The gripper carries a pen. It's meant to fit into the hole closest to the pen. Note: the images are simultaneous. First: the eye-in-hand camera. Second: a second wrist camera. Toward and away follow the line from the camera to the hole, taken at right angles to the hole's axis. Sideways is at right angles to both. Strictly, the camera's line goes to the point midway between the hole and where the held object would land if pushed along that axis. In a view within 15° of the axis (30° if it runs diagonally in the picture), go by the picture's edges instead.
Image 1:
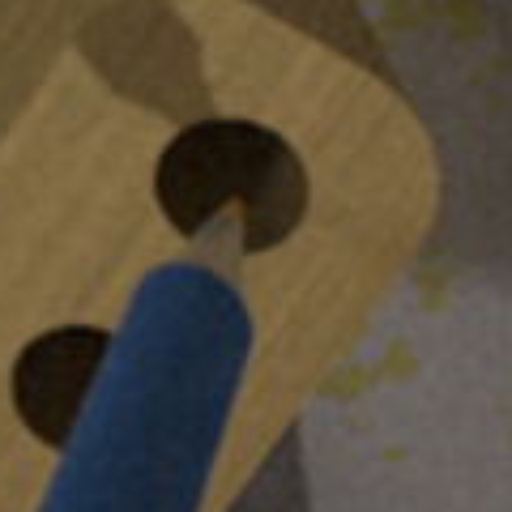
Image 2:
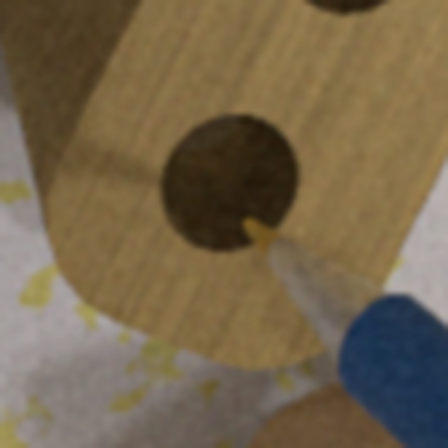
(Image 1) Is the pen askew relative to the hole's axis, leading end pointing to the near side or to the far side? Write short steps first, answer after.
Leading end at (236, 203)
30 mm back along its center line: (173, 368)
If it were straight, that would be at (311, 422)
The difference has a component of 64.5 px to the near side
At about 12.47 px/mm, that's 64.5 / 12.47 = 5.2 mm
Its rear end leans asin(5.2 / 30) = 10° that way, so its leading end points to the far side
So: Far side
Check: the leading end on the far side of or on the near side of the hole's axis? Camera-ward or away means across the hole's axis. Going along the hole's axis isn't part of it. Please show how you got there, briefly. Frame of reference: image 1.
Image 1: leading end at (236, 203), hole at (231, 186)
Image 2: leading end at (247, 223), hole at (230, 183)
Let g be the gap along the axis, d the offset away from image 1's camera, and s the offset to the right in image 1
s ≈ 0.0 mm
In image 1 it looks 1.4 mm out along the axis: 0.52 g + 0.86 d = 1.4
In image 2 it looks 3.9 mm out along the axis: 0.47 g - 0.88 d - 0.04 s = 3.9
Solving: g = 5.3 mm, d = -1.6 mm
So: Near side
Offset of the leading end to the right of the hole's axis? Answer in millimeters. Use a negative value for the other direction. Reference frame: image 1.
0.0
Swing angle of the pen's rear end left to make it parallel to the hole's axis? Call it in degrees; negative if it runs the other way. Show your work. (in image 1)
Leading end at (236, 203)
30 mm back along its center line: (173, 368)
If it were straight, that would be at (311, 422)
The difference has a component of 115.1 px left
At about 13.32 px/mm, that's 115.1 / 13.32 = 8.6 mm
Its rear end leans asin(8.6 / 30) = 17° that way, so its leading end points right
So: -17
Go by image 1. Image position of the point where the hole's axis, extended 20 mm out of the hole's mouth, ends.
(276, 318)
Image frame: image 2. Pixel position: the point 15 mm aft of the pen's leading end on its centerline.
(337, 304)
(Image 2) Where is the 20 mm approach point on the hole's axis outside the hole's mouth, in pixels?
(276, 288)
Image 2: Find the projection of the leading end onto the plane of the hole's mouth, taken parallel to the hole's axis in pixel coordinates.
(236, 197)
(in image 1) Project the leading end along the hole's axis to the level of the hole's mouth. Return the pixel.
(225, 171)
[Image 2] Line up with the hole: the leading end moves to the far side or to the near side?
Near side
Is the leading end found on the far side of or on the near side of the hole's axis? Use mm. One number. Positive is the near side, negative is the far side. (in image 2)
-1.6
